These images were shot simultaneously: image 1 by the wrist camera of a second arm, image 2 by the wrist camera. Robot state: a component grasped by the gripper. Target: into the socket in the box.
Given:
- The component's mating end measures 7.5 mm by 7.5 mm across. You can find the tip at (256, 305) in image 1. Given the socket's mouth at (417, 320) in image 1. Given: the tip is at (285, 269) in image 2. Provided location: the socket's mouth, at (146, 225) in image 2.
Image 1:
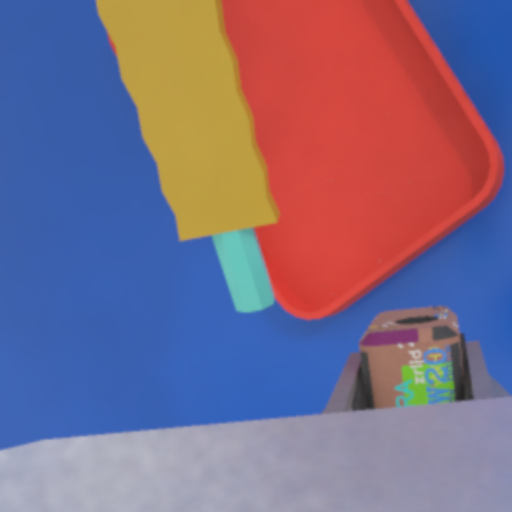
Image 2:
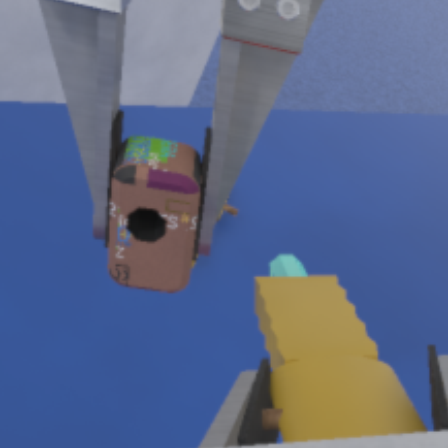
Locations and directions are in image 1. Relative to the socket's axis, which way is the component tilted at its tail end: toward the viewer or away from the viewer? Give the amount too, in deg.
12 degrees toward

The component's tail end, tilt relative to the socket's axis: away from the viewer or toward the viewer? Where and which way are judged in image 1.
Toward

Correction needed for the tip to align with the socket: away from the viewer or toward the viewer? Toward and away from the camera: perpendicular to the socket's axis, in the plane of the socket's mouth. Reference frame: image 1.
Toward

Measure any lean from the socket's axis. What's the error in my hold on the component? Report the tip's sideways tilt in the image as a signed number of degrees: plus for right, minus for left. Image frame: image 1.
6°

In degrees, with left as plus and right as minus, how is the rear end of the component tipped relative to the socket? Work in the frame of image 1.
+6°
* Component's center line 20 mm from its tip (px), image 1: (225, 205)
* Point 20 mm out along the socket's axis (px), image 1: (405, 216)
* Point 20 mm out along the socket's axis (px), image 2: (138, 272)
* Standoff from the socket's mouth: 5.7 mm
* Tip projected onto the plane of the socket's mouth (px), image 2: (284, 257)
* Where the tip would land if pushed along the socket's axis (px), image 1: (261, 332)
